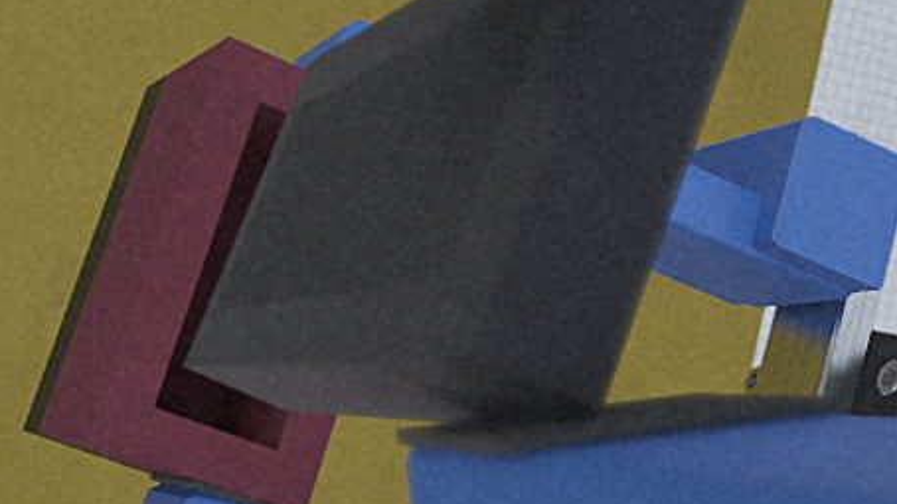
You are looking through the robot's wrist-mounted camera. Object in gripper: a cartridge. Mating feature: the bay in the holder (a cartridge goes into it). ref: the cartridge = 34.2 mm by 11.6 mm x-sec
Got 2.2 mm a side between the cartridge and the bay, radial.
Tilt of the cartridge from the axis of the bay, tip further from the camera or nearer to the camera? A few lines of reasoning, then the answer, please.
Tip at (293, 235)
50 mm back along its center line: (491, 181)
If it were straight, that would be at (529, 181)
The difference has a component of 36.8 px nearer to the camera
At about 11.77 px/mm, that's 36.8 / 11.77 = 3.1 mm
Its rear end leans asin(3.1 / 50) = 4° that way, so its tip points further from the camera
Answer: Further

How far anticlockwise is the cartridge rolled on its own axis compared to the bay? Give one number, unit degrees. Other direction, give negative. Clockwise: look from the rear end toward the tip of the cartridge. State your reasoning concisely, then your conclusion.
Across its tip, its midline runs from (236, 375) to (348, 100)
Matched to the bay, that would run from (244, 378) to (341, 96)
So it's rolled about 3° clockwise
Answer: -3

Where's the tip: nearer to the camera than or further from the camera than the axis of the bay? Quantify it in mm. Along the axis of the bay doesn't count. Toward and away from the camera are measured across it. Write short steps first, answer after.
Tip at (293, 235), bay at (268, 274)
Gap along the axis ≈ 24.2 mm
Pushed straight in, it lands at (221, 251)
Its miss has a component of 41.5 px nearer to the camera
Scale that way ≈ 7.98 px/mm
Offset = 41.5 / 7.98 = 5.2 mm
Answer: Nearer, 5.2 mm

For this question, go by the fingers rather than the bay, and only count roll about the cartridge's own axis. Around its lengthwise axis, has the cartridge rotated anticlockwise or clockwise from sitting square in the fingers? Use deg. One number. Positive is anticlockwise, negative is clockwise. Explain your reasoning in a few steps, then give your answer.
Across its tip, its midline runs from (236, 375) to (348, 100)
Square in the fingers, that would run from (308, 386) to (279, 85)
So it's rolled about 28° clockwise
Answer: -28

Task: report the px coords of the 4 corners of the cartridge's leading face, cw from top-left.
(311, 82), (384, 118), (275, 392), (198, 358)

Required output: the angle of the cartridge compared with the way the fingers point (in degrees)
0°

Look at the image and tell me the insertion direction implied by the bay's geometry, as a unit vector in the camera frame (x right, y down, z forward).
[-0.37, 0.09, 0.92]

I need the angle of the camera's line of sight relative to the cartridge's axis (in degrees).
18°

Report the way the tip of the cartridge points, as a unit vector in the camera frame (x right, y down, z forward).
[-0.31, 0.09, 0.95]

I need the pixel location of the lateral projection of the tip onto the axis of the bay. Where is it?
(346, 261)
